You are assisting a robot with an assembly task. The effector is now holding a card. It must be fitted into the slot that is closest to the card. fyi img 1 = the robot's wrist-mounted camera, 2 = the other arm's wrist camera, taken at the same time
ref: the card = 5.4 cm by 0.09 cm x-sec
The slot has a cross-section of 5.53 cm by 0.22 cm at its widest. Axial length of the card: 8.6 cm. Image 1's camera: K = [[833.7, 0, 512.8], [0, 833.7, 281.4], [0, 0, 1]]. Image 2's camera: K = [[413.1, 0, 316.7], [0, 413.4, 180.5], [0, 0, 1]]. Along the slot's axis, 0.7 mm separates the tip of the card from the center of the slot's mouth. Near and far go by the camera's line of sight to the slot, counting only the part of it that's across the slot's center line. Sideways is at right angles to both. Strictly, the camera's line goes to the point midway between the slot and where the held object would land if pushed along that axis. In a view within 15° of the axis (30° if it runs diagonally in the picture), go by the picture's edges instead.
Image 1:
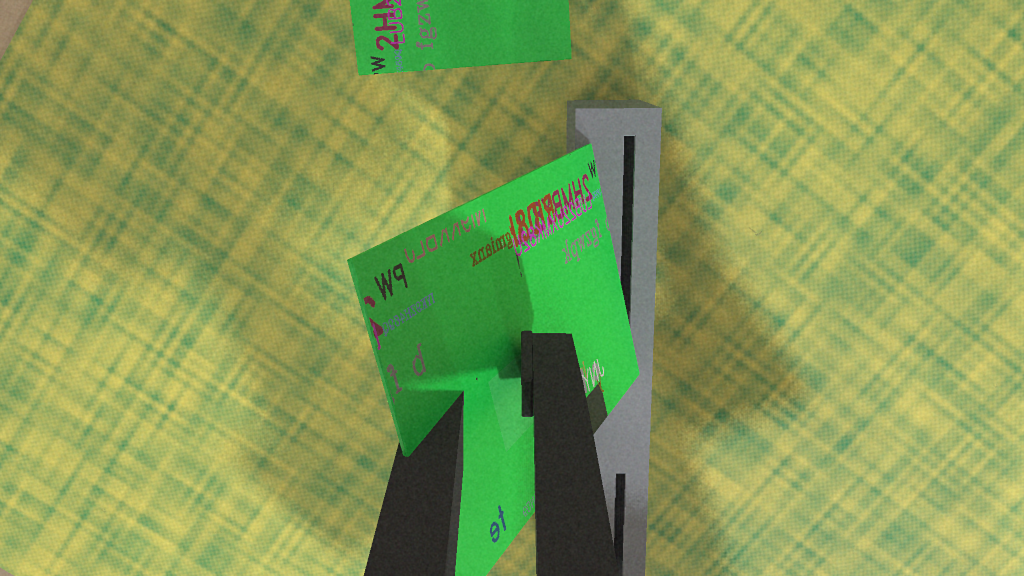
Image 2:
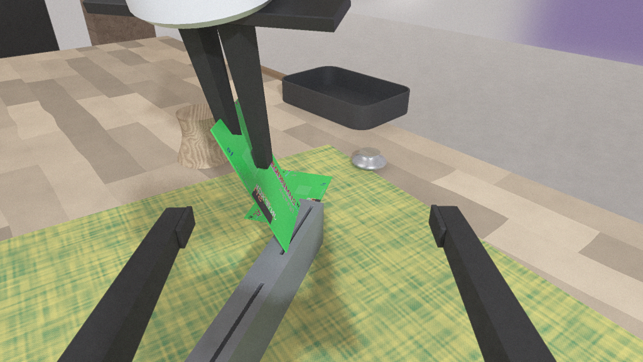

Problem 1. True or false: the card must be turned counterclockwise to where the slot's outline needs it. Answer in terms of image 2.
False

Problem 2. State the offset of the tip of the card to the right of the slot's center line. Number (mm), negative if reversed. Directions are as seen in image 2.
-2.5

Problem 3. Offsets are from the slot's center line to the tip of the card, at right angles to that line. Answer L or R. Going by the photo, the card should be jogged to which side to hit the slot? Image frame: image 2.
R

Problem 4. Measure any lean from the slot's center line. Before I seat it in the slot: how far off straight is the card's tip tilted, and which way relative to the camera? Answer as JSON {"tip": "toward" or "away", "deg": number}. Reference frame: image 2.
{"tip": "toward", "deg": 6}

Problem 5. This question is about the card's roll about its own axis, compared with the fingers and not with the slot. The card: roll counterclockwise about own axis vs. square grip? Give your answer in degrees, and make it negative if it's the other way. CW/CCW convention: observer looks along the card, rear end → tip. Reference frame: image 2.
14

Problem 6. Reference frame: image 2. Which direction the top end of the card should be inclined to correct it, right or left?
It should be inclined to the right.

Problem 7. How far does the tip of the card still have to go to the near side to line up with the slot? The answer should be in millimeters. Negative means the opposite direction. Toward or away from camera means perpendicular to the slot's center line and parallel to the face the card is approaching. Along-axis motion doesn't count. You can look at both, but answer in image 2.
0.9
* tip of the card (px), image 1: [614, 262]
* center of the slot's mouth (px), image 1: [626, 261]
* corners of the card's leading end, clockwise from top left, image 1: [589, 150], [593, 149], [638, 368], [635, 368]
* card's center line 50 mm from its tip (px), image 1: [517, 347]
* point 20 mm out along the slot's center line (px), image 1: [638, 284]
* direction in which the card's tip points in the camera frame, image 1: [0.44, -0.31, 0.84]
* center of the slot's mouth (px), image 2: [297, 227]
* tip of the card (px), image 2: [294, 226]
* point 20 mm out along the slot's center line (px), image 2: [297, 202]
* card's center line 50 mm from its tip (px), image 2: [257, 163]
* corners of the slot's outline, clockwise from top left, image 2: [310, 205], [313, 205], [282, 254], [279, 253]
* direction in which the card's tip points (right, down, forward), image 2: [0.43, 0.81, 0.41]
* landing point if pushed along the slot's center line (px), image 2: [294, 227]
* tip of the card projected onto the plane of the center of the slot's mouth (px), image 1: [614, 261]
